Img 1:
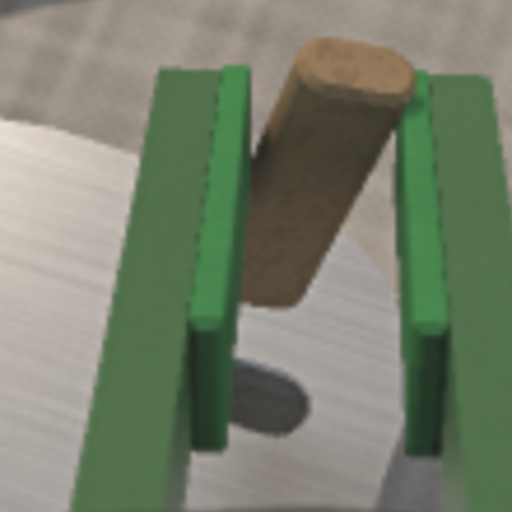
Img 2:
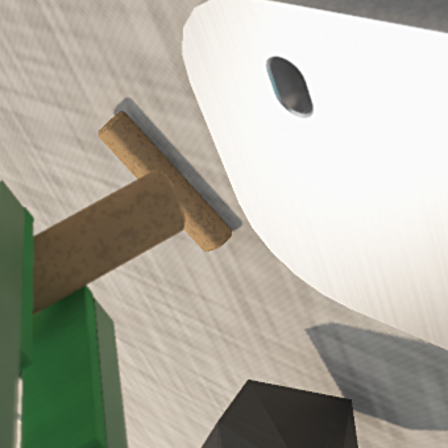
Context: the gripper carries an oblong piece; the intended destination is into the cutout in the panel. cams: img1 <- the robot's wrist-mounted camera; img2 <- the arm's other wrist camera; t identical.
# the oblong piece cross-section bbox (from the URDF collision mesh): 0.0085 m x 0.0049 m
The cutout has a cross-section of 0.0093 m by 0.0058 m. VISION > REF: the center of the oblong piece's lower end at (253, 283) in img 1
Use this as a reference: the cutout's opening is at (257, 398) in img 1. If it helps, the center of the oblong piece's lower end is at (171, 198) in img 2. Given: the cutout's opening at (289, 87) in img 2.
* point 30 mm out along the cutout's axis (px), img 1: (247, 257)
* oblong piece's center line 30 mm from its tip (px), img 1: (359, 66)
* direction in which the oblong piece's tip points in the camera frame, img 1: [-0.27, 0.46, 0.85]
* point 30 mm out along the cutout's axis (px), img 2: (133, 250)
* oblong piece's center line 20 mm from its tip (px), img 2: (36, 274)
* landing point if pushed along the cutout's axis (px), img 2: (278, 87)
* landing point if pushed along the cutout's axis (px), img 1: (260, 378)
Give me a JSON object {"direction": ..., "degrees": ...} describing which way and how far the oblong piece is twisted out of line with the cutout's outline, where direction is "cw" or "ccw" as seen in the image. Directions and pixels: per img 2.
{"direction": "ccw", "degrees": 18}
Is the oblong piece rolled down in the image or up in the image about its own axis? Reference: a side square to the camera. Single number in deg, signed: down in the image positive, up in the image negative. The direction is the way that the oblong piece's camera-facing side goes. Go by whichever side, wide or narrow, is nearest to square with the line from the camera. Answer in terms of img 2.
18
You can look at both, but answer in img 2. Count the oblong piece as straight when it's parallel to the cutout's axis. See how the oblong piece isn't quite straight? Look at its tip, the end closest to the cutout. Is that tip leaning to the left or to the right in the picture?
Right
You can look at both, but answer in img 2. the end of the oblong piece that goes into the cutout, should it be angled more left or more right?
left
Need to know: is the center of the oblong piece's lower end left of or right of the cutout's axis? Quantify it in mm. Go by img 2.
left, 1.0 mm
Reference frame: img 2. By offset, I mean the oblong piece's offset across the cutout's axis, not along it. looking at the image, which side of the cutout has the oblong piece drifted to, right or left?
left
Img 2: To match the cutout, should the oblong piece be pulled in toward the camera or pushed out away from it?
Pulled in
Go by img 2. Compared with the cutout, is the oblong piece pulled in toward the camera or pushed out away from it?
Pushed out
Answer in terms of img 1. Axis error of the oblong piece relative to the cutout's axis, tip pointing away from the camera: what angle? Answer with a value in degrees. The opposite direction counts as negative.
-4
